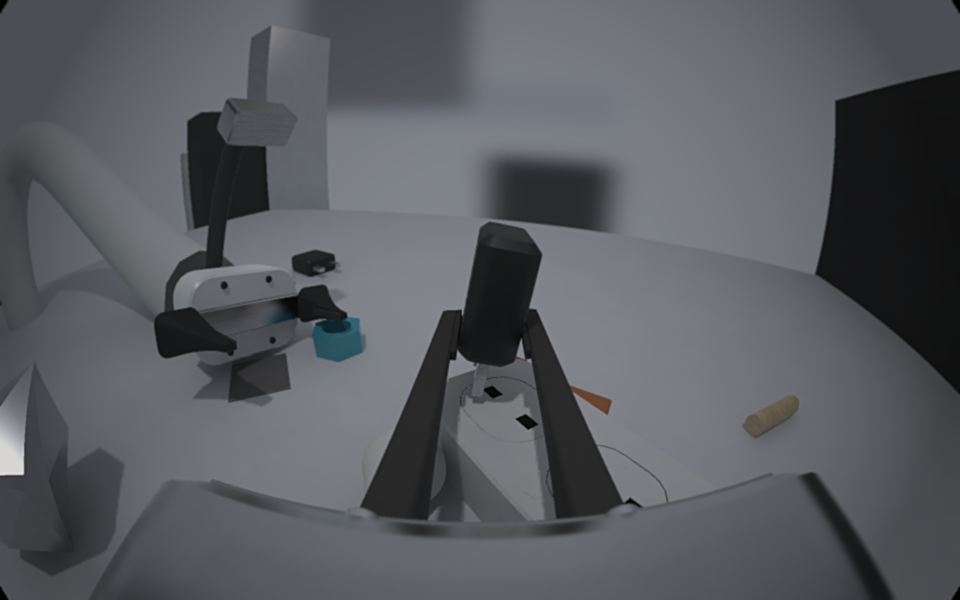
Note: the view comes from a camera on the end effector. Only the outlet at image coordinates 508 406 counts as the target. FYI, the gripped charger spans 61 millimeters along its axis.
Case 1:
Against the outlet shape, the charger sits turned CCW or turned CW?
CW
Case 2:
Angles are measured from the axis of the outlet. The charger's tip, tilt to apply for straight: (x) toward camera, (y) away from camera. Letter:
y
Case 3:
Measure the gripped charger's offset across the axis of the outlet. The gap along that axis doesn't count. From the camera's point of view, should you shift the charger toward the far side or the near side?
The near side
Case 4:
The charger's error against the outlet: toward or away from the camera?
Away
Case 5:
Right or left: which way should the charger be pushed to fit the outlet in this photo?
It should be pushed to the right.
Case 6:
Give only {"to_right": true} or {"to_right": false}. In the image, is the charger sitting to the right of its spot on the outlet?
{"to_right": false}
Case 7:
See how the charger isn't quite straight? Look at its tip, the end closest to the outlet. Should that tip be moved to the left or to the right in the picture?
Right
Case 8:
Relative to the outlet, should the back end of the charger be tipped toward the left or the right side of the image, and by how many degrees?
Toward the left side, 9.3 degrees
